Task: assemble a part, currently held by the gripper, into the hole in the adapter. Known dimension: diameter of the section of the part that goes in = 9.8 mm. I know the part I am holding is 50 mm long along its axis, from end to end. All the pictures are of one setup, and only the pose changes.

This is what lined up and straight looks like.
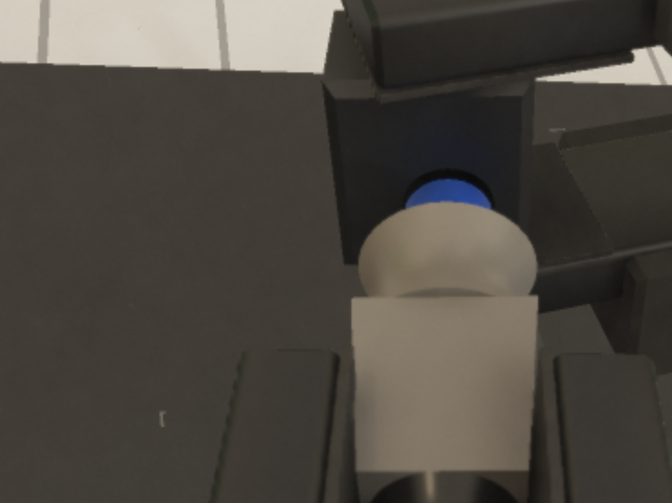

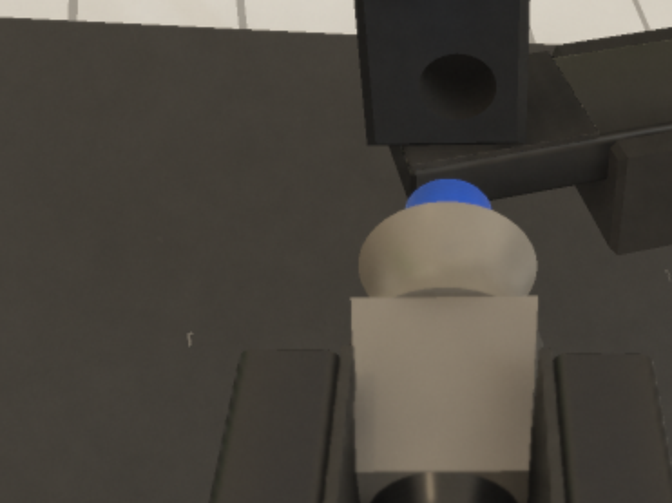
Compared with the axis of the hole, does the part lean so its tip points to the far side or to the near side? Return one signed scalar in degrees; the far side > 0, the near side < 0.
0
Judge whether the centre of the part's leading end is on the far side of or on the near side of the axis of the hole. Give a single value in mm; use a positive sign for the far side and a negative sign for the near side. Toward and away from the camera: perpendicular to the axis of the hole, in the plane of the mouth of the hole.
-1.8
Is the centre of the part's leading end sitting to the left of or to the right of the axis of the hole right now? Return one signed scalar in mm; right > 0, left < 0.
-1.0
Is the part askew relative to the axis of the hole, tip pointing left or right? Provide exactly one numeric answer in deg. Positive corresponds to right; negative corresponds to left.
0
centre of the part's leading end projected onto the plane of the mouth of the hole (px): x=450, y=76
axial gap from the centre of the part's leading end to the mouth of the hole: 27.5 mm

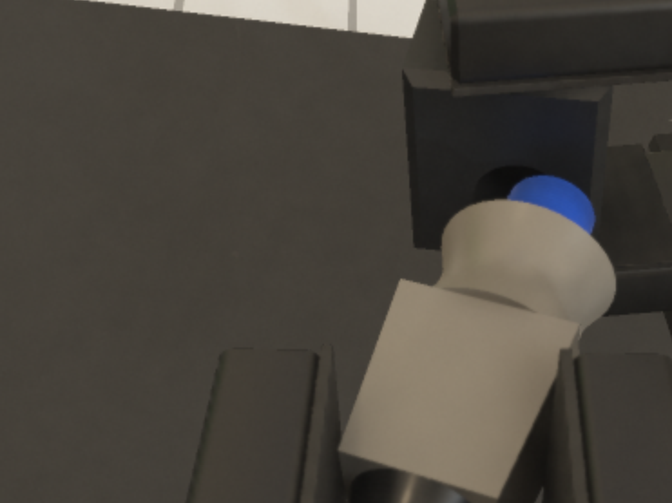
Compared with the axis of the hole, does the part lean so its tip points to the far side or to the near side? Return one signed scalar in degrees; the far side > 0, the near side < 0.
-3
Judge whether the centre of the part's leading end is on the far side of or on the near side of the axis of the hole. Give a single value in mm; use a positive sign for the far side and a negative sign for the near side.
-2.5
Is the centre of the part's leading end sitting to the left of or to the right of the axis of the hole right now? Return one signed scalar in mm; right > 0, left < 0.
+3.8
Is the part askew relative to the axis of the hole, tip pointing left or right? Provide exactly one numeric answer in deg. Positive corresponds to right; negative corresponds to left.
+10
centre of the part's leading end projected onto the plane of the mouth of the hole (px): x=555, y=189
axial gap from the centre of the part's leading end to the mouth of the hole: 3.1 mm

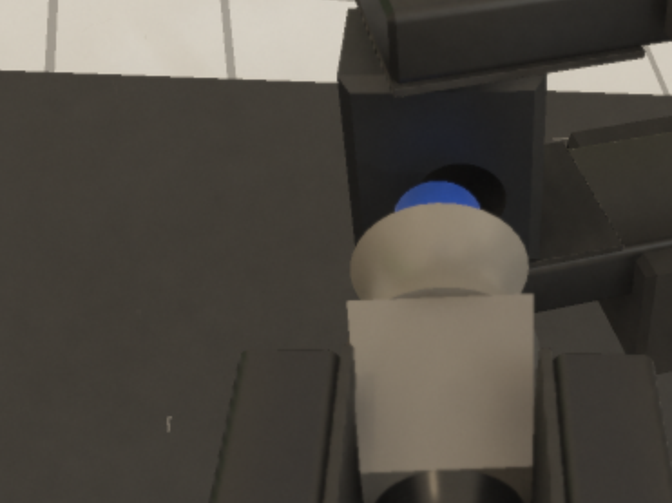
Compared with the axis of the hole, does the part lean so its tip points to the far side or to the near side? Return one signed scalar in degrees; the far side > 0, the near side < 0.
0
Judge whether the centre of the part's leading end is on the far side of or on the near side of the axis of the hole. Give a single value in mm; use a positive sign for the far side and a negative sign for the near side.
0.0
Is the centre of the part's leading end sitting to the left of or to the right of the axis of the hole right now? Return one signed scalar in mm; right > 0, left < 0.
-2.6
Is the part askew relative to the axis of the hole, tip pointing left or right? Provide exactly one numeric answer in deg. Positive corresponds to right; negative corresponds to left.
-2
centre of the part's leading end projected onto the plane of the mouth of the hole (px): x=437, y=199
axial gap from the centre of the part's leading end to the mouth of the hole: 2.6 mm

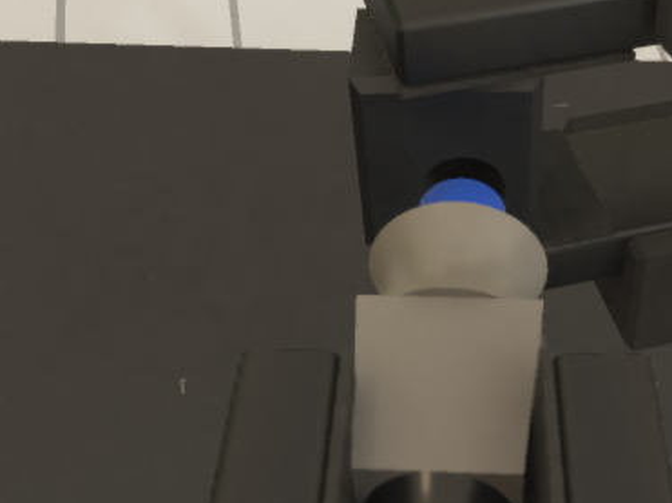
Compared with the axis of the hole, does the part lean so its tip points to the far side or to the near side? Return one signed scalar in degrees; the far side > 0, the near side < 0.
+1
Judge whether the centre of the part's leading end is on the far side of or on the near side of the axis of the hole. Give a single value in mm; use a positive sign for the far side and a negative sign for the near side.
-5.5
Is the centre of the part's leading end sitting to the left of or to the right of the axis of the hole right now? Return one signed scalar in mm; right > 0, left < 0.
-0.1
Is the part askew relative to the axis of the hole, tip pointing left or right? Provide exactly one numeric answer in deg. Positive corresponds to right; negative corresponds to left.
+3
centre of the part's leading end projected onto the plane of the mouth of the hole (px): x=462, y=155
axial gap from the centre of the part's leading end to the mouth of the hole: 9.9 mm

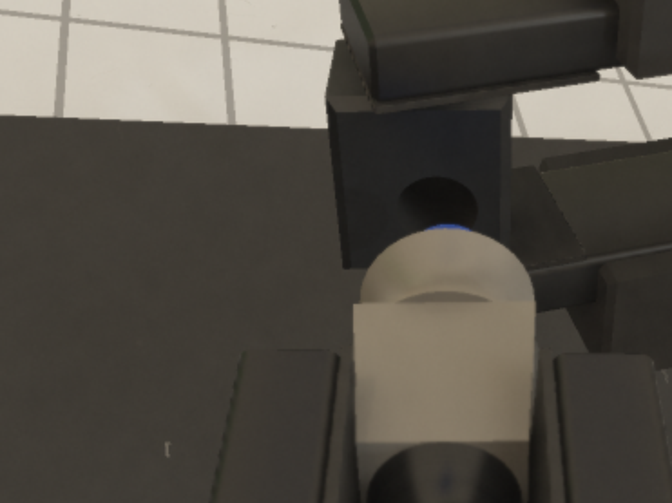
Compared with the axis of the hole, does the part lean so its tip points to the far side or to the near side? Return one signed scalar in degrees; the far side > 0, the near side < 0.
+8
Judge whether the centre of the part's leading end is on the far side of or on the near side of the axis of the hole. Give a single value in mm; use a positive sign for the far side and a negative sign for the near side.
-2.2
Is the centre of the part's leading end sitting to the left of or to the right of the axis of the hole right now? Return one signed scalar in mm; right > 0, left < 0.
+1.4
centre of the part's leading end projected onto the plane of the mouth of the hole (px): x=448, y=196
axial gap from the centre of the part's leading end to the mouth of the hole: 12.5 mm

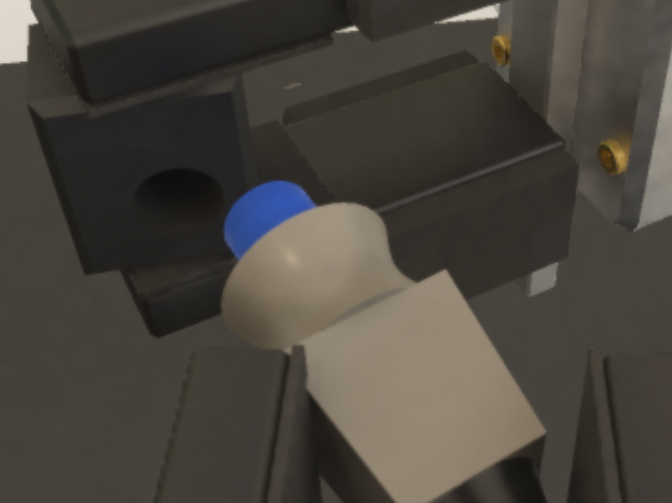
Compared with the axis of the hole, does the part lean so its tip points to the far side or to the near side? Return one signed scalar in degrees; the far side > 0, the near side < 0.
-4
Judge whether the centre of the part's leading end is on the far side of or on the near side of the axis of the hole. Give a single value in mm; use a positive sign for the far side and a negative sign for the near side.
-6.5
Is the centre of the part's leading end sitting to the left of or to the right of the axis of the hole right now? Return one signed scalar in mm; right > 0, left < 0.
+8.9
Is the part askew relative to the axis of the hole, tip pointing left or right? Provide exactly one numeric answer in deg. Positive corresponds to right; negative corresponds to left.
-19
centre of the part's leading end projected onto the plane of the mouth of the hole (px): x=251, y=148
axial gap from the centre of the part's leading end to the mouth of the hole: 11.3 mm

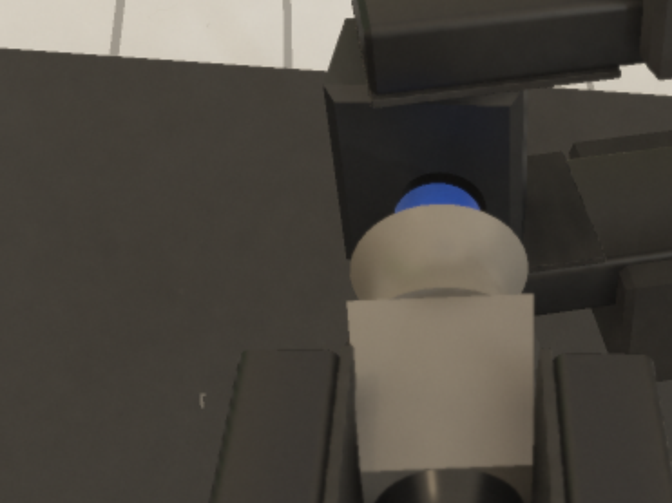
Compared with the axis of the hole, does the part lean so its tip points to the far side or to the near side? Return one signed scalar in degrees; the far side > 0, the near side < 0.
+2
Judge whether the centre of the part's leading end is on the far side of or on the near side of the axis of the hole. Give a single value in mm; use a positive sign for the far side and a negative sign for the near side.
-3.4
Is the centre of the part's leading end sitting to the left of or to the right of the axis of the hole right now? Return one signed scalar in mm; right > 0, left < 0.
-0.5
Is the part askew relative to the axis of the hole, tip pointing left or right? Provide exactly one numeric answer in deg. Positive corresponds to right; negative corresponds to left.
-7
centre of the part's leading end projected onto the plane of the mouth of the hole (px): x=442, y=184
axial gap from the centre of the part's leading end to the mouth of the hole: 5.7 mm
